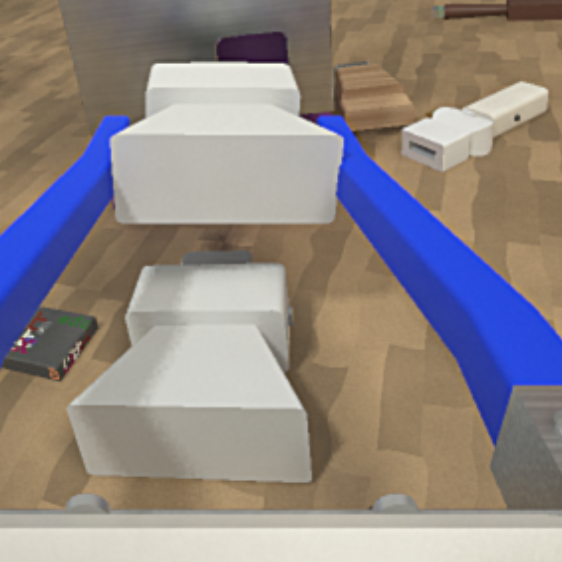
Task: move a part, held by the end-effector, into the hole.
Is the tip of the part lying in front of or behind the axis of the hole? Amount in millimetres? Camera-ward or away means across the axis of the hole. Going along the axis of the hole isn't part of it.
0.2 mm behind
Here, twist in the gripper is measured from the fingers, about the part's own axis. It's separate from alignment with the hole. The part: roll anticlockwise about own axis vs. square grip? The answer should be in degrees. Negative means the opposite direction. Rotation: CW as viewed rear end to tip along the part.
-1
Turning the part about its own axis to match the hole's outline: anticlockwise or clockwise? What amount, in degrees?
8° anticlockwise
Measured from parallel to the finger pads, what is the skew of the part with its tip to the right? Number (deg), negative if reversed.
-1
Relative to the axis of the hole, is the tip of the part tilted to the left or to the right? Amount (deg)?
1° left
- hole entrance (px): [253, 60]
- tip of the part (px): [219, 84]
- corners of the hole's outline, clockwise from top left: [214, 39], [286, 30], [290, 80], [220, 88]
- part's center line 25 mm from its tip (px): [221, 113]
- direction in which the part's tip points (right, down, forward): [-0.01, -0.46, 0.89]
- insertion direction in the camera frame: [0.00, -0.45, 0.89]
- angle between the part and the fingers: 1°
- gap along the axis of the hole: 21.2 mm
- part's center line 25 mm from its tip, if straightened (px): [220, 113]
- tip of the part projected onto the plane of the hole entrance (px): [219, 64]
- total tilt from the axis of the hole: 1°
